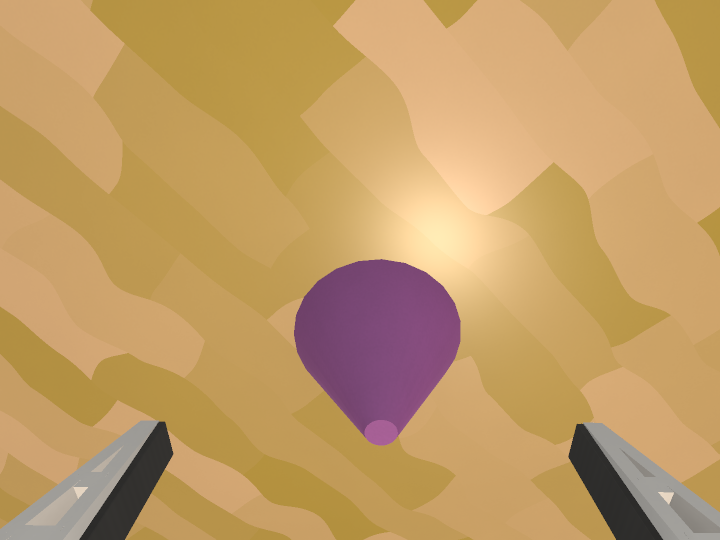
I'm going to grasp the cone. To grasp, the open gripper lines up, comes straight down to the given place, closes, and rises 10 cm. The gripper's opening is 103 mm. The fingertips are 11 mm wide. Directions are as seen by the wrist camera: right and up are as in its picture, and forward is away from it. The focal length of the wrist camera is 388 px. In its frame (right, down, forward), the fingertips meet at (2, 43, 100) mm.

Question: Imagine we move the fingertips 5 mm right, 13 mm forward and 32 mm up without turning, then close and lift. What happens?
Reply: The fingers miss it, and close on air.

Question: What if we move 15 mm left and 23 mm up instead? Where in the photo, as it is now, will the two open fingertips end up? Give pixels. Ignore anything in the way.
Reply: (114, 346) and (513, 347)
